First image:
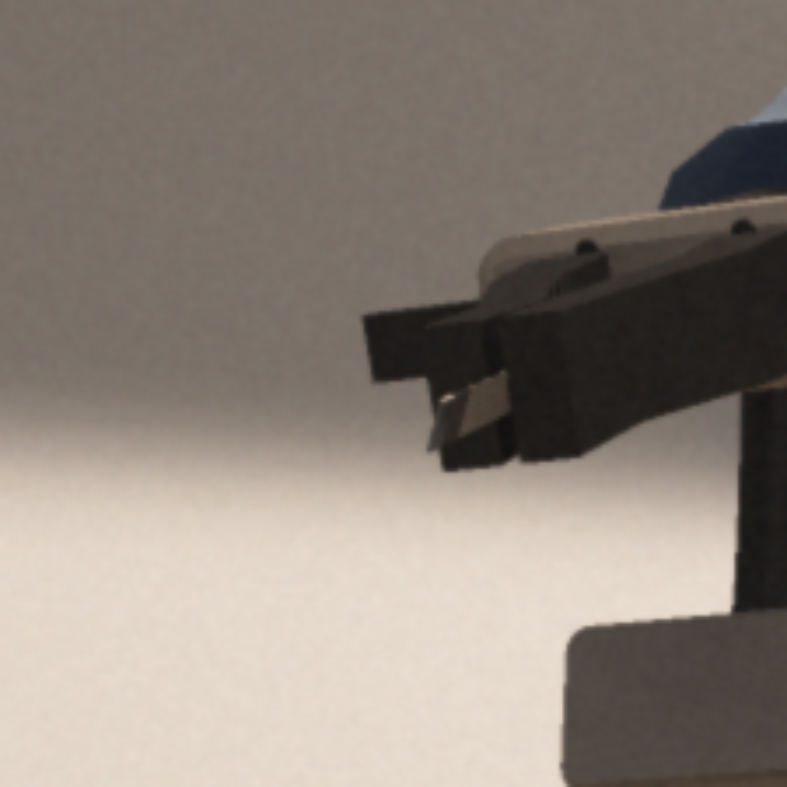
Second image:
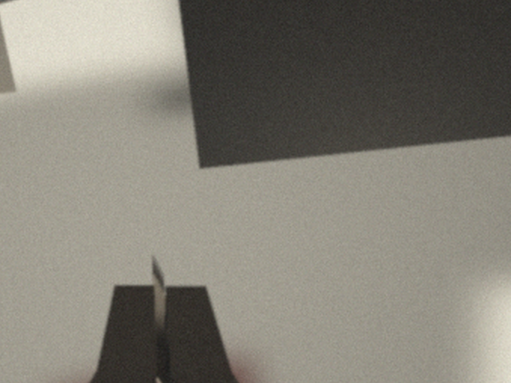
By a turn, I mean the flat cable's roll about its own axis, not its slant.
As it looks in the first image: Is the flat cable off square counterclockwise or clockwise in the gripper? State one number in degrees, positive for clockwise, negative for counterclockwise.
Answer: +25
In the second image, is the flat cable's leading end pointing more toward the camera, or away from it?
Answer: away
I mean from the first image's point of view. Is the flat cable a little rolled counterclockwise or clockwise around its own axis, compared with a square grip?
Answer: clockwise
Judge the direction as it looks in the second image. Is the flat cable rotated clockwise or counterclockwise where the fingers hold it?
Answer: counterclockwise
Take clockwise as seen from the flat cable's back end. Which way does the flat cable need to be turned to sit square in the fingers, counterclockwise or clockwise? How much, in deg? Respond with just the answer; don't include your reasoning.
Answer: 25 degrees clockwise
